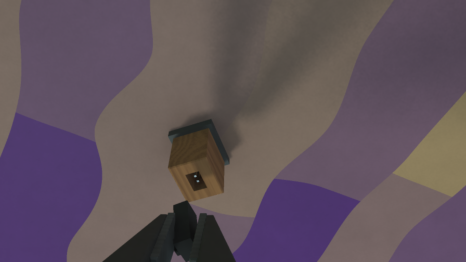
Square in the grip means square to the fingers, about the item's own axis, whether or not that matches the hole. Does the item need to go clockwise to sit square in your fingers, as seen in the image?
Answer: Yes

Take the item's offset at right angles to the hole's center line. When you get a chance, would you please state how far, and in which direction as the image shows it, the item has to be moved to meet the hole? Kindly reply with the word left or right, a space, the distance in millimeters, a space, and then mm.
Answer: right 3 mm

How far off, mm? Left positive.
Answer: 3 mm

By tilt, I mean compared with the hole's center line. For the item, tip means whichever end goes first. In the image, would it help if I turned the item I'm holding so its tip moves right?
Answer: Yes

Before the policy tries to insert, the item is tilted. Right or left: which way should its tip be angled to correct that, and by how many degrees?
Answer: Right, 8 degrees
